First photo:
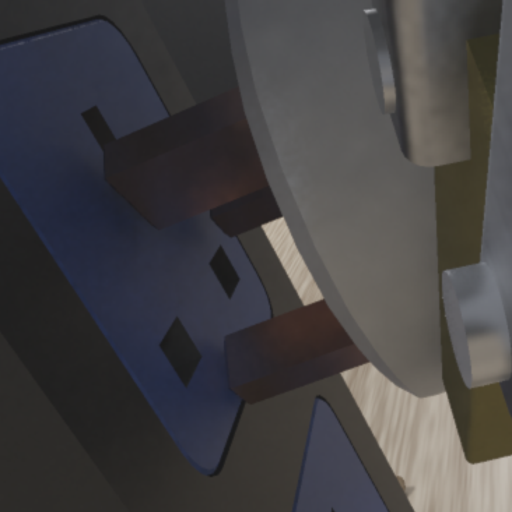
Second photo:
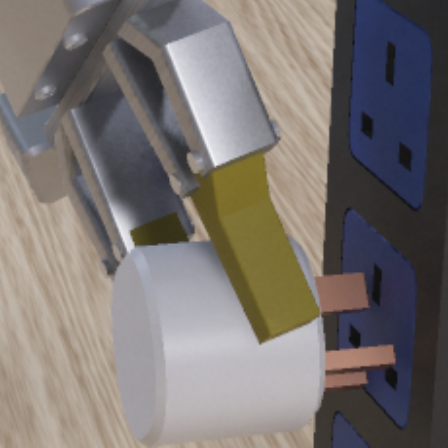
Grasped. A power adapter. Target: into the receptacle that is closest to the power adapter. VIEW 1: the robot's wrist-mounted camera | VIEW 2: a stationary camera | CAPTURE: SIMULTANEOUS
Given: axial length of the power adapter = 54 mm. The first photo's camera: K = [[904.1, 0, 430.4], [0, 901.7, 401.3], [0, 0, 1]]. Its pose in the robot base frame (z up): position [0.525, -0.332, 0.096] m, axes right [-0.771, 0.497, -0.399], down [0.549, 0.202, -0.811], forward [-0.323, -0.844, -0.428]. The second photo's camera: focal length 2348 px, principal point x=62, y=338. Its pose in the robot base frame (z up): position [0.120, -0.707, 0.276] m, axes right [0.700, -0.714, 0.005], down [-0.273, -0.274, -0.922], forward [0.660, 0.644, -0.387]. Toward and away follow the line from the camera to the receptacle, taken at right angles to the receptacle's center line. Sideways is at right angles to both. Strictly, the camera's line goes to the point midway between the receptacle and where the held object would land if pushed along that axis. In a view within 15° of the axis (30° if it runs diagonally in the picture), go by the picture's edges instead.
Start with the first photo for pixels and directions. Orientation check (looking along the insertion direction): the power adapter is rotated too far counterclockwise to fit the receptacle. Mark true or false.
True

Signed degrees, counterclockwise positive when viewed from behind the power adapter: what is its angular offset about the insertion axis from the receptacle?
+35

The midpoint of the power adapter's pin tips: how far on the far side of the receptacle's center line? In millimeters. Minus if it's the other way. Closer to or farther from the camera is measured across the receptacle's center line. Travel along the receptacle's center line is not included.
0.4

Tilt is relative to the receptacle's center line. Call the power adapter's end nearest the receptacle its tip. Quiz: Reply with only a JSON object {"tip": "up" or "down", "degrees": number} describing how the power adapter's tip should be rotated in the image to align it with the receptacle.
{"tip": "down", "degrees": 2}

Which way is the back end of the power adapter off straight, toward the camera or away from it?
Toward the camera, by 2°.

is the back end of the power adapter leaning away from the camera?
no
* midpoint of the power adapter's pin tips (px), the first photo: x=174, y=236
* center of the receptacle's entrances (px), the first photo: x=156, y=224
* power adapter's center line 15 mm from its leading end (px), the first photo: x=311, y=180
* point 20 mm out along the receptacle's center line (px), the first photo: x=341, y=139
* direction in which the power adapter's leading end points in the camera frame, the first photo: [-0.93, 0.32, 0.20]
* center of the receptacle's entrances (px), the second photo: x=375, y=316
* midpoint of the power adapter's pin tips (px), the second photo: x=371, y=324
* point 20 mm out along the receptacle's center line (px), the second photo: x=288, y=324
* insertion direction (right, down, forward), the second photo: [0.97, -0.09, 0.23]
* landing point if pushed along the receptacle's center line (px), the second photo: x=374, y=324
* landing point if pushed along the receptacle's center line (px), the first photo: x=166, y=240

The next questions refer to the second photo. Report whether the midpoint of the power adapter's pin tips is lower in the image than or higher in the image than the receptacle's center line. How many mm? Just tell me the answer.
lower, 1.7 mm

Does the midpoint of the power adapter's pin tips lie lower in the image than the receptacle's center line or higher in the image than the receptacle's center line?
lower
